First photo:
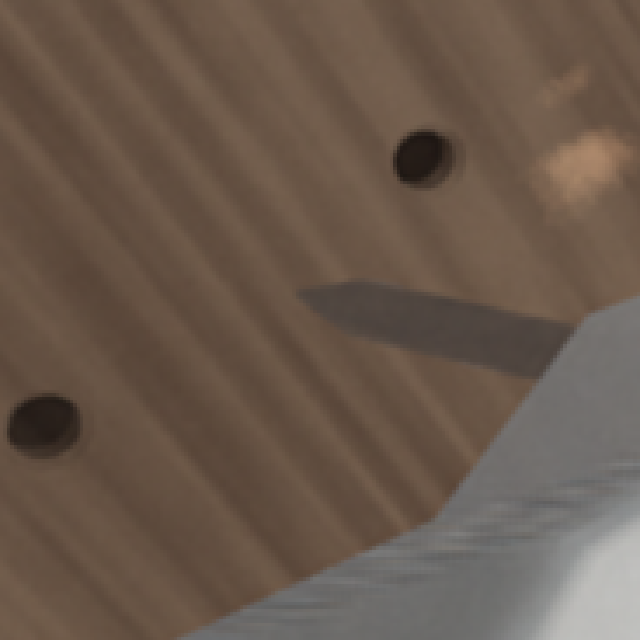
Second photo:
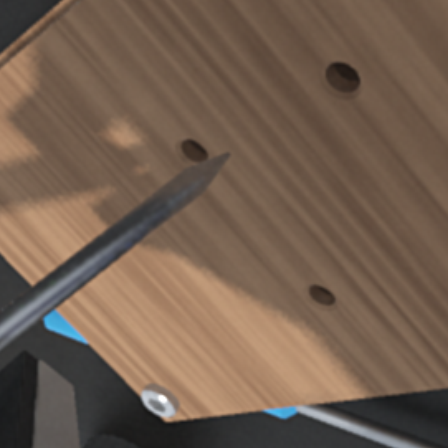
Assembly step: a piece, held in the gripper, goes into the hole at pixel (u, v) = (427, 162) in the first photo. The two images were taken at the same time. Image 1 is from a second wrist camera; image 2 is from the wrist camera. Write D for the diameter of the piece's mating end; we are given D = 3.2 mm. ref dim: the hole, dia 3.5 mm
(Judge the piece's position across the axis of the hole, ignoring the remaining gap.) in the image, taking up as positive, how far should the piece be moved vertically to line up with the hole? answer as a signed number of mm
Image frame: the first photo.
+4.4 mm
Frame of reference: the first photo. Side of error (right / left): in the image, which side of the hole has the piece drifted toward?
Left
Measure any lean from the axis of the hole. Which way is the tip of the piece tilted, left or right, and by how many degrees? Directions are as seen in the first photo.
Left, 21.1 degrees
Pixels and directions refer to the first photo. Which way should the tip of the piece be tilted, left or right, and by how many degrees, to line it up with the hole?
Right, 21.1 degrees
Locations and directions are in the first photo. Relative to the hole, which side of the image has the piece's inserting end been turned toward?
Left
